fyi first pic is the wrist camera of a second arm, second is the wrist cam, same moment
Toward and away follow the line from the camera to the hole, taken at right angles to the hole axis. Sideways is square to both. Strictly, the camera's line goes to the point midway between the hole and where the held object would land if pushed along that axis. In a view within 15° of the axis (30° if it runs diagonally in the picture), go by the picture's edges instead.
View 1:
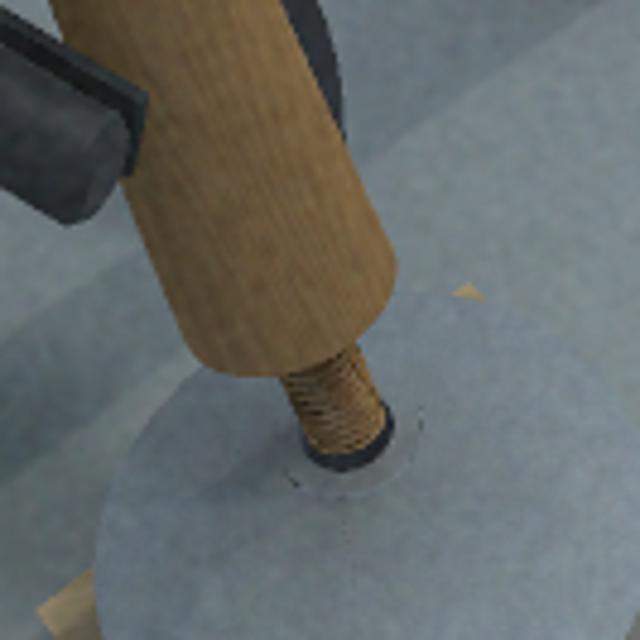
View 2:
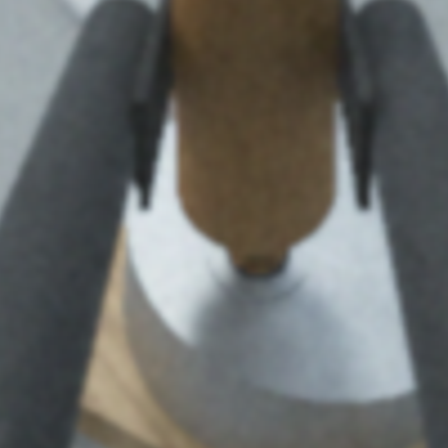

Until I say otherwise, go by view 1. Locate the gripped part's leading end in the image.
[346, 424]
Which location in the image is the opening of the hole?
[347, 430]
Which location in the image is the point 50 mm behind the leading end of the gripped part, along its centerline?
[206, 105]
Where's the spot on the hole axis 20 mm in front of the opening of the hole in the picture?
[305, 338]
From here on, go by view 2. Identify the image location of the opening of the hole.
[258, 251]
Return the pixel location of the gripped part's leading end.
[257, 248]
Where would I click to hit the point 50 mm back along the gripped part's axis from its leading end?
[255, 77]
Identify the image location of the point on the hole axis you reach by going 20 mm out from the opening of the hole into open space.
[273, 178]
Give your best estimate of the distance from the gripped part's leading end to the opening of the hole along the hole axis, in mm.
1.0 mm
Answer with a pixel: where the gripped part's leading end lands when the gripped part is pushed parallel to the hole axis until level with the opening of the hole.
[256, 251]
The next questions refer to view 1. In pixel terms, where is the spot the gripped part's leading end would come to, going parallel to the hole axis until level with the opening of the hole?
[348, 428]
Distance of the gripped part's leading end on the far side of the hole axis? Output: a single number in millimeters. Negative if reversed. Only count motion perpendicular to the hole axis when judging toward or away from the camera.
+0.1
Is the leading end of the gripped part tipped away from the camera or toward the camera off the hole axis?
toward
